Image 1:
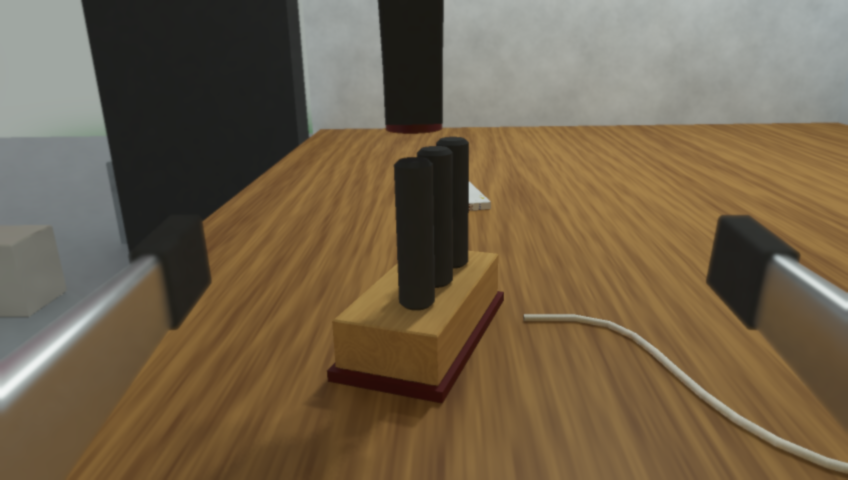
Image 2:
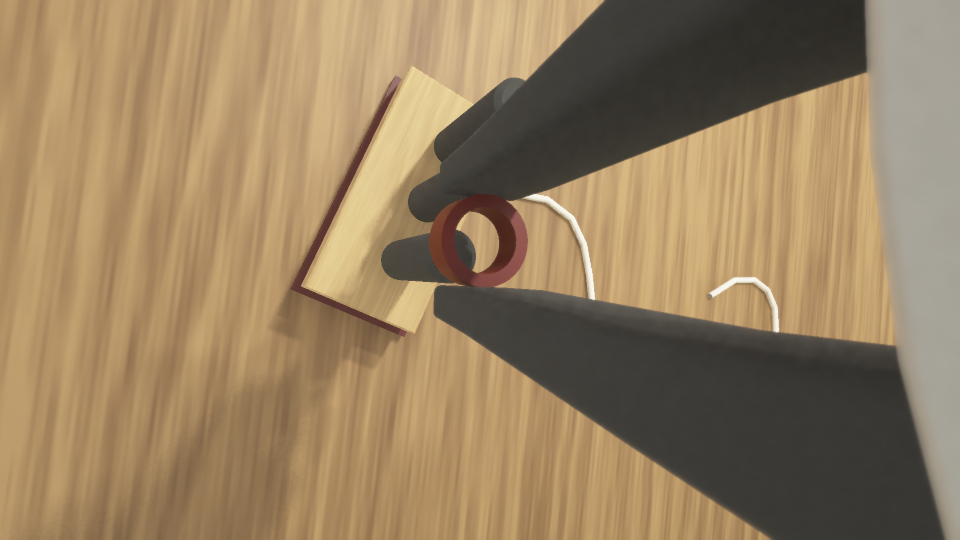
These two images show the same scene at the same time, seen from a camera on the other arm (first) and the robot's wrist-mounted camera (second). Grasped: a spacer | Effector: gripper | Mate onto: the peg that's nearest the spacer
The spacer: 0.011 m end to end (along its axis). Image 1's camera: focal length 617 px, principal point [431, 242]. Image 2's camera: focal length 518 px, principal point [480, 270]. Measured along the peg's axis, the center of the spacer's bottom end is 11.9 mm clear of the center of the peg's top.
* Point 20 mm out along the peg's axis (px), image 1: [411, 110]
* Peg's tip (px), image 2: [452, 255]
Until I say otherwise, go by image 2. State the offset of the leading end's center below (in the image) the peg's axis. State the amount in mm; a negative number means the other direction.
-3.0
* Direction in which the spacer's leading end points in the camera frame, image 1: [0.02, 0.94, 0.33]
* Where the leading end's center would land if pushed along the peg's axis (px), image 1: [414, 158]
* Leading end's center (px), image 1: [414, 129]
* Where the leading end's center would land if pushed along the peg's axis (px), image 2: [455, 244]
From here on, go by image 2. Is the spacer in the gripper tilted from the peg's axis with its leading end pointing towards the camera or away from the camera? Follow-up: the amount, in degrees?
0°
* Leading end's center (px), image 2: [470, 242]
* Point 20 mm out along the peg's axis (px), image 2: [478, 253]
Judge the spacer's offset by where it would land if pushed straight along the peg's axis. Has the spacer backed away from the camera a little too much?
Yes
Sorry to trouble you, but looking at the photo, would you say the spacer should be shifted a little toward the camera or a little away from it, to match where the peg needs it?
toward
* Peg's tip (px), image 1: [413, 159]
